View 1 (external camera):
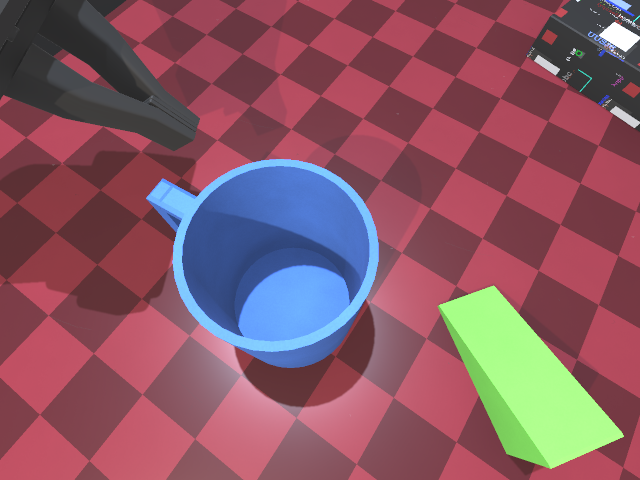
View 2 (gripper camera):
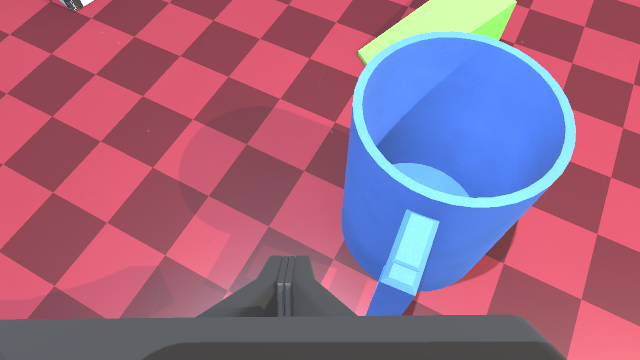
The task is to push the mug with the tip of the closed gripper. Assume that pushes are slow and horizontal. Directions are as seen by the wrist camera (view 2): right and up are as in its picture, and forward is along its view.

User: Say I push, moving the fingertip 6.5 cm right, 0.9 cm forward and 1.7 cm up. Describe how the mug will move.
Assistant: It slides, and turns counterclockwise by about 35° (seen from above).

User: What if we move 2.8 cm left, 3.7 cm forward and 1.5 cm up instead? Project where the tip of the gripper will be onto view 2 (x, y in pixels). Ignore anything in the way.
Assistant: (229, 226)

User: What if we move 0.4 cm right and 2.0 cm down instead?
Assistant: (301, 341)
